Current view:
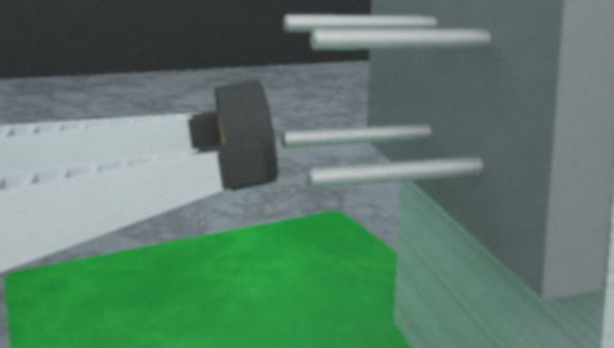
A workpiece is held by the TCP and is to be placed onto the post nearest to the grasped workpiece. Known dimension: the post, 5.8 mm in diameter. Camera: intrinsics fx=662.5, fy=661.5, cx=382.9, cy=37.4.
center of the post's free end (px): [282, 139]
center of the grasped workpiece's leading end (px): [267, 130]
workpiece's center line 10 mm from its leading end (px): [238, 135]
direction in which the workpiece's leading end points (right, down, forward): [0.94, -0.15, 0.30]
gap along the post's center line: 0.51 cm
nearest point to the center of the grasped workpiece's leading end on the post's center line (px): [267, 140]
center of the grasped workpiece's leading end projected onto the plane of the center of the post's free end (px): [282, 129]

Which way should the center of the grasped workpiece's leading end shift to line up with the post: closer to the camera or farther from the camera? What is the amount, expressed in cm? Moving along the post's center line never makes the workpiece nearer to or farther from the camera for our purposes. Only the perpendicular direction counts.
Can't tell exactly from this view: somewhere between 0.40 cm closer and 0.70 cm farther. A closer look or another angle would help.

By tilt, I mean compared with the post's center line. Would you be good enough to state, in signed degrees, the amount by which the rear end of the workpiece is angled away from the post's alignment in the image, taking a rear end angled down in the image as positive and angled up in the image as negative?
+8°

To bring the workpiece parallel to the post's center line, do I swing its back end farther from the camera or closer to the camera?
closer

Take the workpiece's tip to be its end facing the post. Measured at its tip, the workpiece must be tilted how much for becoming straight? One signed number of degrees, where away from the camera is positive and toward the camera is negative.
+3°

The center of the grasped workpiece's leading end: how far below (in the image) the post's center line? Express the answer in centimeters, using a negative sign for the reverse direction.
-0.35
